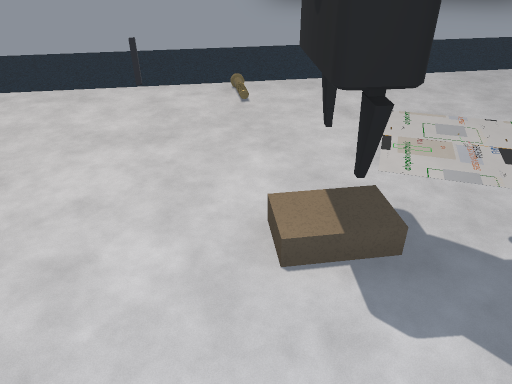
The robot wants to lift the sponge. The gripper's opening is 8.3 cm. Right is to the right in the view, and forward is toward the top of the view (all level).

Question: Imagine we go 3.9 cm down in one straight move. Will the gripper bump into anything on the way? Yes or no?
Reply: No
